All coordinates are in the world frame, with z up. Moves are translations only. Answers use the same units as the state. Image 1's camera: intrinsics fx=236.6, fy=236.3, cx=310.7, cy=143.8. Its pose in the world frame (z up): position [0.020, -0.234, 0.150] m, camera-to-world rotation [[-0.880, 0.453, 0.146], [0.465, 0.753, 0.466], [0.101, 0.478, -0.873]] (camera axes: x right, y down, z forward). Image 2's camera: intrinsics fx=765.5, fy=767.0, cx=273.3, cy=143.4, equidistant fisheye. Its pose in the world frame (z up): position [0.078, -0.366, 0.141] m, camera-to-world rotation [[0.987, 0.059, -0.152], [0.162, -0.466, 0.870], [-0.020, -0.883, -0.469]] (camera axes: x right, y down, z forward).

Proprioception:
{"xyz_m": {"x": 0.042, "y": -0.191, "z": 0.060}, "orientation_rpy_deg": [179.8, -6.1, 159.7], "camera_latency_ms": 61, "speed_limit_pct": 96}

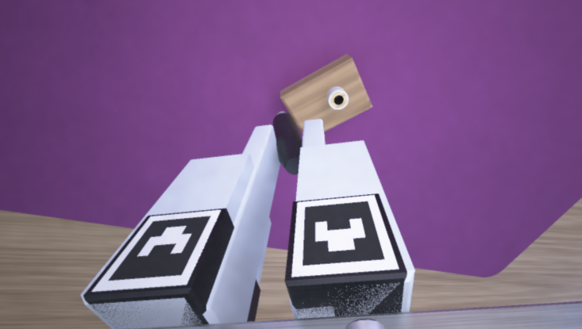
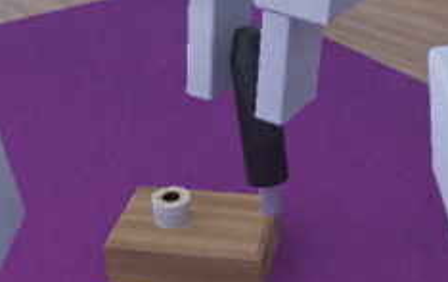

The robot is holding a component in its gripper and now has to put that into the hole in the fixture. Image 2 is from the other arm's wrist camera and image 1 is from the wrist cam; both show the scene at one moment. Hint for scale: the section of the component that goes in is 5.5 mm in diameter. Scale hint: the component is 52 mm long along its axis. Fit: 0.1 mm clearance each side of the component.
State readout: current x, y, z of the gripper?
{"x": 0.042, "y": -0.191, "z": 0.060}
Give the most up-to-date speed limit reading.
96%
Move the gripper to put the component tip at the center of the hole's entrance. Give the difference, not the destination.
{"x": -0.032, "y": 0.009, "z": -0.003}
